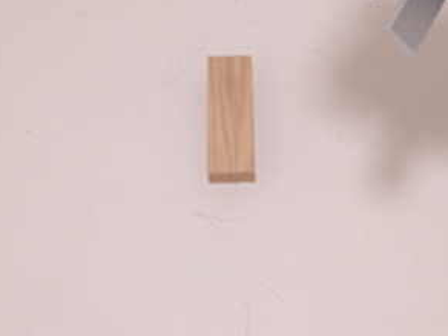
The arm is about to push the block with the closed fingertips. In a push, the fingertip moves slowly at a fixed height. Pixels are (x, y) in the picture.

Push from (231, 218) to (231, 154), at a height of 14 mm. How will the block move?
It slides along with almost no turn.

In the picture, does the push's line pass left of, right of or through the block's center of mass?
Through it

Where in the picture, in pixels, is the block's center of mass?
(230, 118)

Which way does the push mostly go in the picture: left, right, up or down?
up
